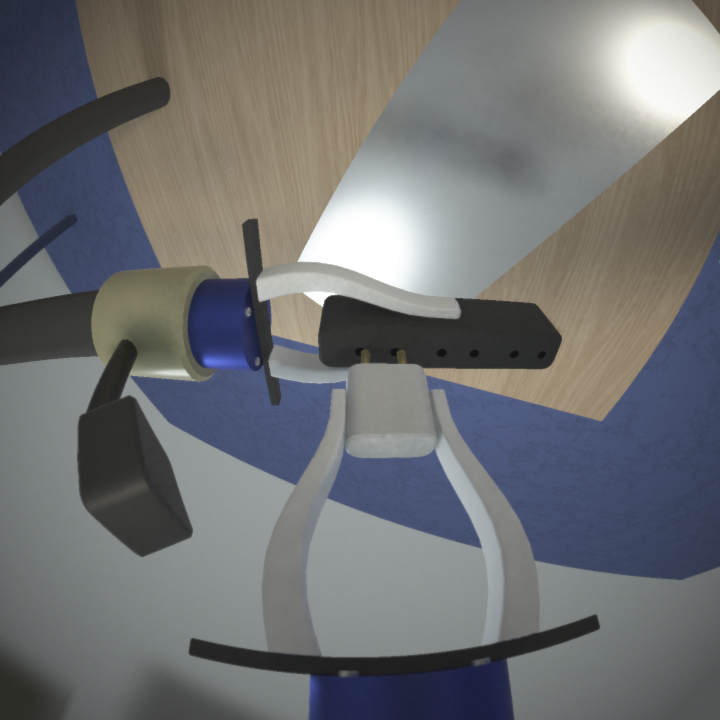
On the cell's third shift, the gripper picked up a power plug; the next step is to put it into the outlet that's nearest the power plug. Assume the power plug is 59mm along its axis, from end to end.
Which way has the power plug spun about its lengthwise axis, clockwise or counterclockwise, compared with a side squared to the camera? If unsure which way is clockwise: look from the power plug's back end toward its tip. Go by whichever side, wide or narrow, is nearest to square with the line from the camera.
clockwise

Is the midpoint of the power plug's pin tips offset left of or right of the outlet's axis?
right

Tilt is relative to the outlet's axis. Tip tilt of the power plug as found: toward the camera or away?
As found, the tip is tilted 6° toward the camera.

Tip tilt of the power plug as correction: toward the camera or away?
As correction, the tip should be tilted 6° away from the camera.

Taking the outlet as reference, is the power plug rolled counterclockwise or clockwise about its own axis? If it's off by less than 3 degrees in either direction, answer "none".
none

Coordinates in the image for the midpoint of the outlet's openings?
(378, 351)

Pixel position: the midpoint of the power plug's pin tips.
(383, 352)

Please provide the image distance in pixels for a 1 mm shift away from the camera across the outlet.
1.5

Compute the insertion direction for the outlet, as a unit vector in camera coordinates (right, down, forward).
[-0.01, -0.62, 0.79]

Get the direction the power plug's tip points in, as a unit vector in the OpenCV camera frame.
[-0.01, -0.69, 0.72]

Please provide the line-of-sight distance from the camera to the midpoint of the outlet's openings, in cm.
18.3 cm

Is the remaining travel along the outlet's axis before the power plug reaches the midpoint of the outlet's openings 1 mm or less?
yes

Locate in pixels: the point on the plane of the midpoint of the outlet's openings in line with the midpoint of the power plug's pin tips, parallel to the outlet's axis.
(383, 351)
